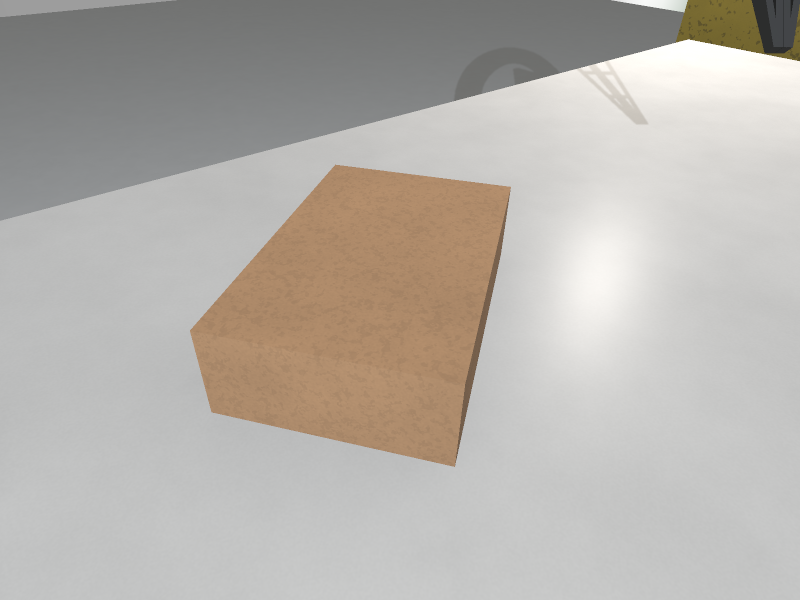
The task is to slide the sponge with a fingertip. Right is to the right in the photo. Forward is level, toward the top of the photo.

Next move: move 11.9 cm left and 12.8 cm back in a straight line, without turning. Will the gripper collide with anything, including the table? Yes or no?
No
